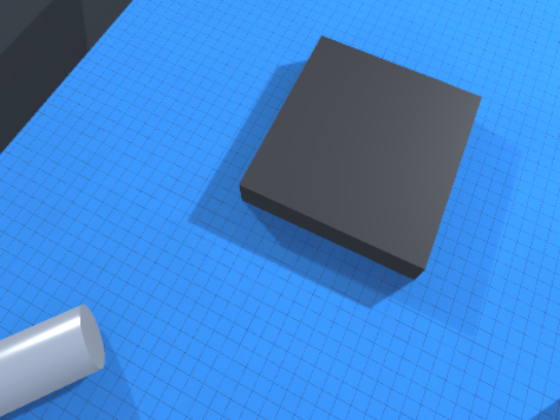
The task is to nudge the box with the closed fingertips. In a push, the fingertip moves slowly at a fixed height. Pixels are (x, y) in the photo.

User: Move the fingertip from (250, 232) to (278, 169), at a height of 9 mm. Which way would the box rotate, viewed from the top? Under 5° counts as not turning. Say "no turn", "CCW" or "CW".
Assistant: CW
